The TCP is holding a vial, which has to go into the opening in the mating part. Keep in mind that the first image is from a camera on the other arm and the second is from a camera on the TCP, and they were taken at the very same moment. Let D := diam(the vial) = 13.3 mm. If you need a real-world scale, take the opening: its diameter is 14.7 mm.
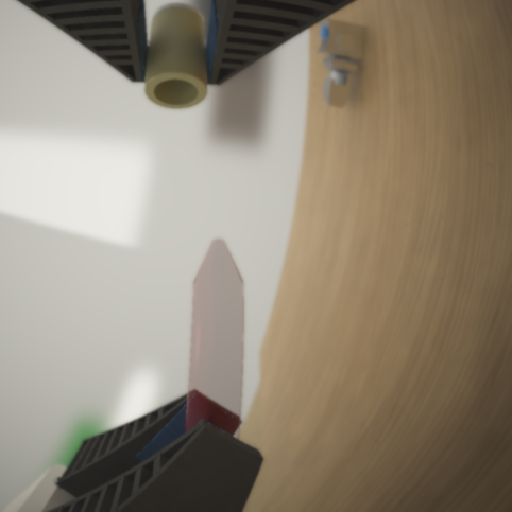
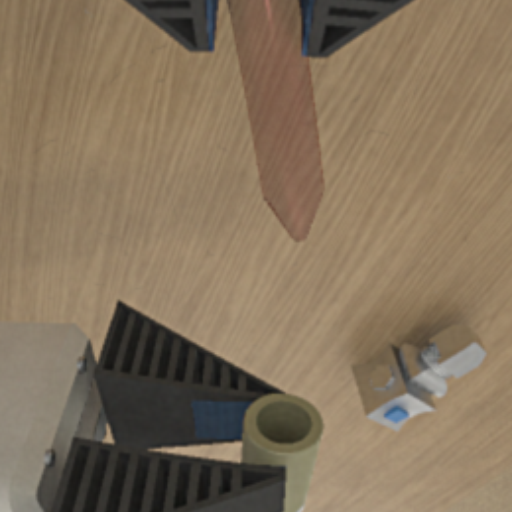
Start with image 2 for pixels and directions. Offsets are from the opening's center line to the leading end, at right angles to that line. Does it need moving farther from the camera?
No.

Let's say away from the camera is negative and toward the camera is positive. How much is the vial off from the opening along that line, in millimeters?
-13 mm

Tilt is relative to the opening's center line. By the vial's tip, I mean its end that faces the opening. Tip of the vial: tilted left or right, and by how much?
Right by 11°

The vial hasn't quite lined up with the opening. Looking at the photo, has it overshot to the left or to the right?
It has overshot to the left.

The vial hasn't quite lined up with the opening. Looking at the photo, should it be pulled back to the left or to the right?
It should be pulled back to the right.

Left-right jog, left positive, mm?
-2 mm
